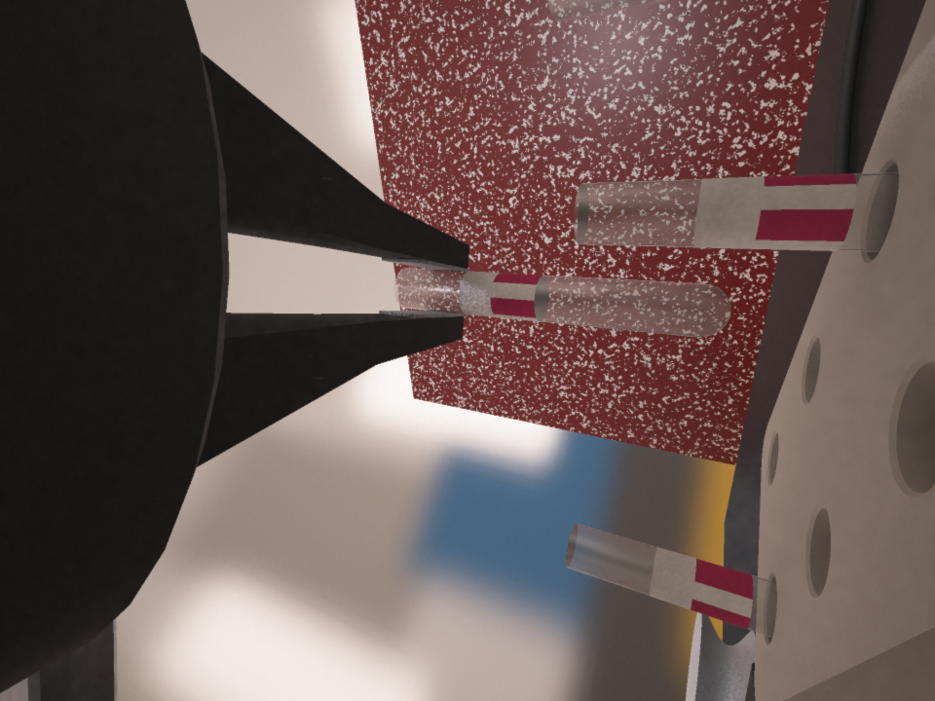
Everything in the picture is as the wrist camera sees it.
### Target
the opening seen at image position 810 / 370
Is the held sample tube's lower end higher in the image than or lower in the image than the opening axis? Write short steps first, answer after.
Leading end at [730, 312], opening at [810, 370]
Gap along the axis ≈ 13.6 mm
Pushed straight in, it lands at [828, 320]
Its miss has a component of 50.9 px up in the image
Scale that way ≈ 6.1 px/mm
Offset = 50.9 / 6.1 = 8.3 mm
Answer: higher
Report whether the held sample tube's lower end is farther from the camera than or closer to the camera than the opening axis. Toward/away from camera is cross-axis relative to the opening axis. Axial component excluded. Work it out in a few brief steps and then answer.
Leading end at [730, 312], opening at [810, 370]
Gap along the axis ≈ 13.6 mm
Pushed straight in, it lands at [828, 320]
Its miss has a component of 10.2 px closer to the camera
Scale that way ≈ 1.41 px/mm
Offset = 10.2 / 1.41 = 7.2 mm
Answer: closer
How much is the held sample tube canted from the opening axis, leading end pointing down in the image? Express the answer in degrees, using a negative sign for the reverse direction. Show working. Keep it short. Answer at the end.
Leading end at [730, 312]
50 mm back along its center line: [469, 292]
If it were straight, that would be at [469, 292]
The difference has a component of 0.6 px down in the image
At about 4.6 px/mm, that's 0.6 / 4.6 = 0.1 mm
Its tail end leans asin(0.1 / 50) = 0° that way
Answer: 0
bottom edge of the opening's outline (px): [805, 402]
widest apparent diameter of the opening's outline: 66 px
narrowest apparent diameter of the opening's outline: 15 px
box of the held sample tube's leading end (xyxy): [729, 307, 731, 318]
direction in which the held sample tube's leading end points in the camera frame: [0.89, 0.12, -0.45]
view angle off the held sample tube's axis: 88°
